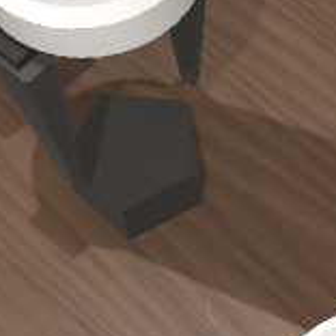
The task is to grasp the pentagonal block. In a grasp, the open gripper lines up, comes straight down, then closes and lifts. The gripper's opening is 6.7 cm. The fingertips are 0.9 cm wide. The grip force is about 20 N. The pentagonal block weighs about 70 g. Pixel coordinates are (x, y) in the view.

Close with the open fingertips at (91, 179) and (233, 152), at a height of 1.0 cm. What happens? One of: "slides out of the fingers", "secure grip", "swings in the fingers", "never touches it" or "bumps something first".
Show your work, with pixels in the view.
Way in: a finger hits the pentagonal block at (81, 151).
Answer: bumps something first
